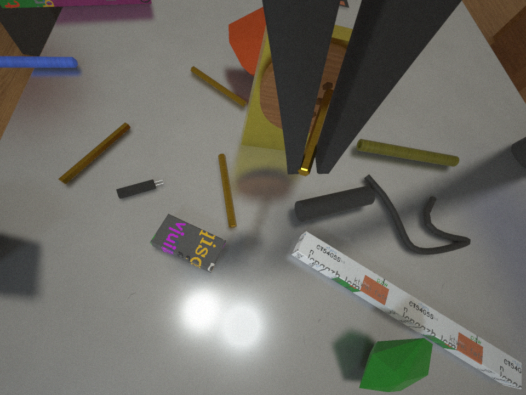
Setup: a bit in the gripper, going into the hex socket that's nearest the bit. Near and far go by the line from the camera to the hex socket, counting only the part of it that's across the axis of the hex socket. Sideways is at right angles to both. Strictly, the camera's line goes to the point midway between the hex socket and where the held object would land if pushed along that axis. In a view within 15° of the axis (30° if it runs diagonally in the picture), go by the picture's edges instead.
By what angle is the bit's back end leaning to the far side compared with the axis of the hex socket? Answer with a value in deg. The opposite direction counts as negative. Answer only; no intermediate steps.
-12

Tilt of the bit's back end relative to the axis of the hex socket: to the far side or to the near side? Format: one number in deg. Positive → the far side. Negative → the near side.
-12

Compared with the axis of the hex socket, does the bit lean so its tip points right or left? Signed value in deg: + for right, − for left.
16

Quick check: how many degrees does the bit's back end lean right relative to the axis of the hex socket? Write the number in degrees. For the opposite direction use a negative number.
-16

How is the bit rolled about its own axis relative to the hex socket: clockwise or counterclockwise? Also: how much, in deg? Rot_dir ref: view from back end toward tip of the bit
Can't tell exactly from this view: probably between 9 degrees clockwise and 21 degrees counterclockwise. A closer look or another angle would help.

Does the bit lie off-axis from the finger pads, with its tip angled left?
No

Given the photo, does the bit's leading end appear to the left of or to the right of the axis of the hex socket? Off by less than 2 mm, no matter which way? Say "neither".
neither

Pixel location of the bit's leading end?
(329, 92)

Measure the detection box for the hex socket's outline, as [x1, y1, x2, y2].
[322, 82, 332, 90]

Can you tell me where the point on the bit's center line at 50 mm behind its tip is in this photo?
(308, 156)

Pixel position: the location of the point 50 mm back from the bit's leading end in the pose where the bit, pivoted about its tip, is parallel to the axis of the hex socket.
(341, 166)

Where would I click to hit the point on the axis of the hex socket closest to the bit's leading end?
(328, 91)

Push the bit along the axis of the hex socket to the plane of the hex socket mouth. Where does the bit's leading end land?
(328, 87)

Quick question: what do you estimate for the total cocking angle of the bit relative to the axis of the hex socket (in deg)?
20 degrees

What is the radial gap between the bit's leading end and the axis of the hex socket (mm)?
1 mm
